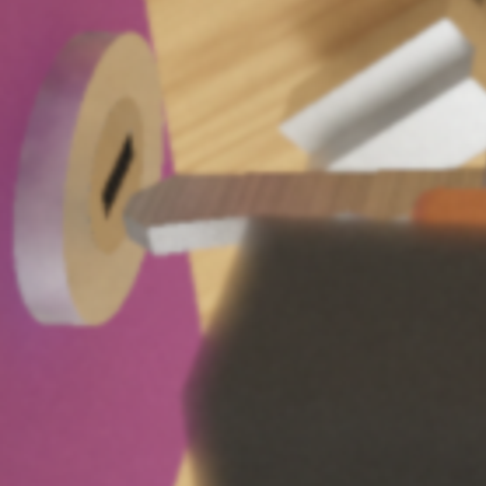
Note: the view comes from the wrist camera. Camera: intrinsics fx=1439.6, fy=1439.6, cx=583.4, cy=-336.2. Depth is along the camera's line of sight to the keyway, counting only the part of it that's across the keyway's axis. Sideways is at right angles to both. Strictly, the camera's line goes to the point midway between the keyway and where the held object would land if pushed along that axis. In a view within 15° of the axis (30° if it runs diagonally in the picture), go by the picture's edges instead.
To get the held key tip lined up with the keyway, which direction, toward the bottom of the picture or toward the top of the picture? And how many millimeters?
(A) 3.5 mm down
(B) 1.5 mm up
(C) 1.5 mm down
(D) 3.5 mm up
D
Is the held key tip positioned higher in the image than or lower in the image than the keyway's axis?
Lower
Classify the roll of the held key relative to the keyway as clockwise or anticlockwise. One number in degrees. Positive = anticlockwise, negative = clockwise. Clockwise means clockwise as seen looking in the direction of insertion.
-5
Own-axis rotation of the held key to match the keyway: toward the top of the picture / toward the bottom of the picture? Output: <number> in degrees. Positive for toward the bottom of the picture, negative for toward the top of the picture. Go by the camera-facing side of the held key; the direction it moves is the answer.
5
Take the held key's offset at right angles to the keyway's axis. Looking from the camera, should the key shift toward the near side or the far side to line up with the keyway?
Far side
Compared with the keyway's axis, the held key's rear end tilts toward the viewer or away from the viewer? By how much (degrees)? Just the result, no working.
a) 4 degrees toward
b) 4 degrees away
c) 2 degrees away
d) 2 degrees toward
a
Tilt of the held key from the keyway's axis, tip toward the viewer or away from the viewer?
Away
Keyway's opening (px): [117, 174]
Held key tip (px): [129, 216]
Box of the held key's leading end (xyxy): [121, 195, 137, 238]
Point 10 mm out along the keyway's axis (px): [228, 177]
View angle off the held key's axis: 67 degrees
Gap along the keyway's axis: 2.6 mm
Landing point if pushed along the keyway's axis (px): [99, 216]
